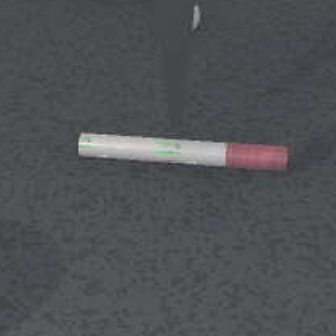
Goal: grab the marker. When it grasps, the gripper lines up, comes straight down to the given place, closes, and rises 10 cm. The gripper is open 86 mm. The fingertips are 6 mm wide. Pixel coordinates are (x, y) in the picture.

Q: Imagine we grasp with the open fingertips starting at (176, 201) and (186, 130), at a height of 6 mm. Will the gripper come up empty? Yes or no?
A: No
